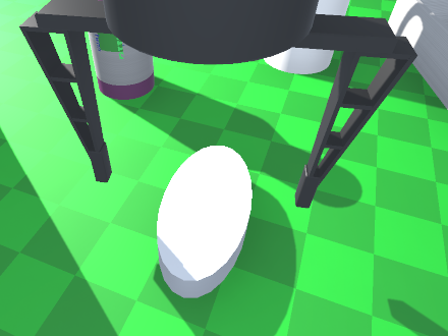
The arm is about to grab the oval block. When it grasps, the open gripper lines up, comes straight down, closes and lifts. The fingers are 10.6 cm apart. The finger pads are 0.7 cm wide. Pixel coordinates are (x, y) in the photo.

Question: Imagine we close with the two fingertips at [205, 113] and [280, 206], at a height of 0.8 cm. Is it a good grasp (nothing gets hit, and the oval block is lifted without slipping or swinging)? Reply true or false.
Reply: false
